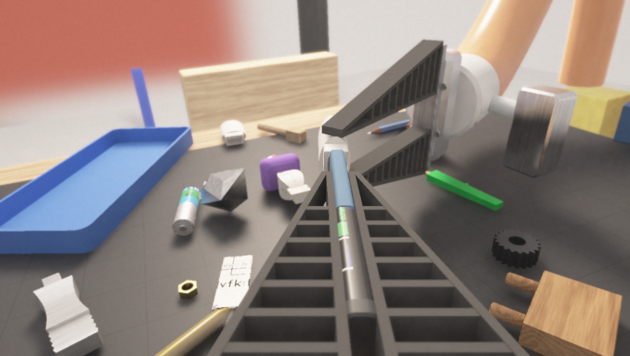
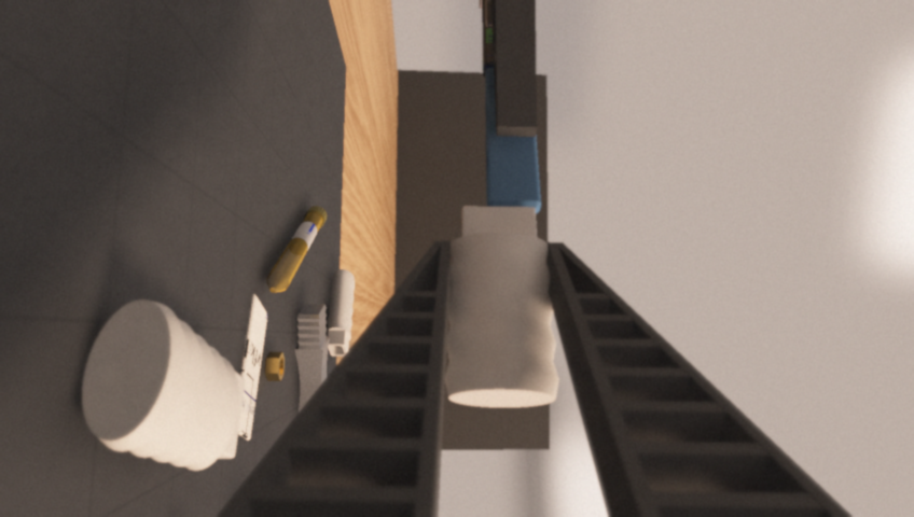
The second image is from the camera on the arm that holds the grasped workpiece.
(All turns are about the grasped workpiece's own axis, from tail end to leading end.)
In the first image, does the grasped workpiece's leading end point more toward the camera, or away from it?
Toward

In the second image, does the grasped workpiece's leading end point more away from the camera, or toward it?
Away
